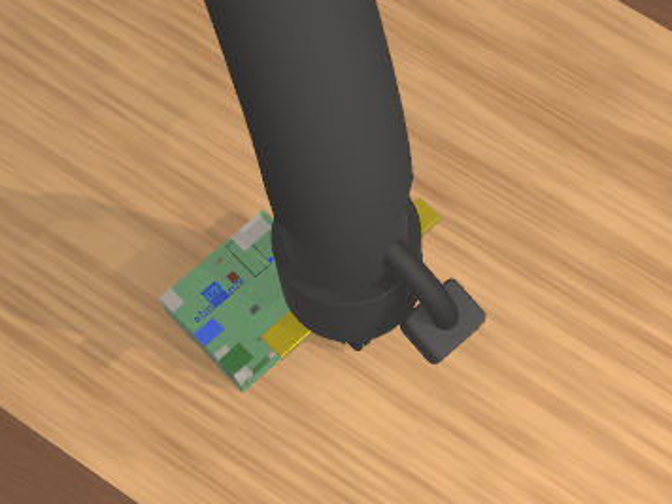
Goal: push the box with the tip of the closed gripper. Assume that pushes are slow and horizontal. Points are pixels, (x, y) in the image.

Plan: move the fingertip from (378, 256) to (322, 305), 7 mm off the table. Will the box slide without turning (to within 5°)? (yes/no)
no
